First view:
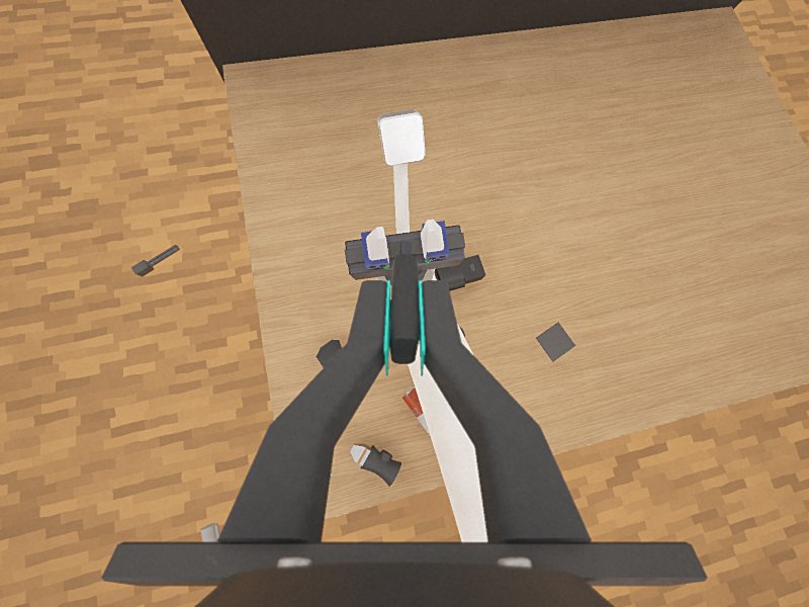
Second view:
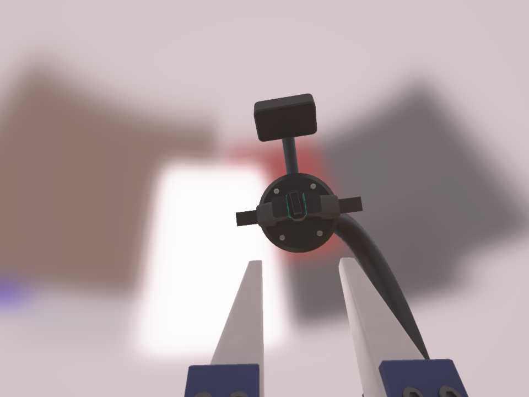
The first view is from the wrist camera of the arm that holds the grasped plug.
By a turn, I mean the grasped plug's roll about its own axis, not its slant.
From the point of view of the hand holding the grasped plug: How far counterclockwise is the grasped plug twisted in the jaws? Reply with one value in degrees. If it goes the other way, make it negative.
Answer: -5
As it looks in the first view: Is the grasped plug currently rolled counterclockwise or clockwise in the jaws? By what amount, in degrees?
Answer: 5 degrees clockwise
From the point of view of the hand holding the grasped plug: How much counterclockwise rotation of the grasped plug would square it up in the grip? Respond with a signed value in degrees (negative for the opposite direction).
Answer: +5
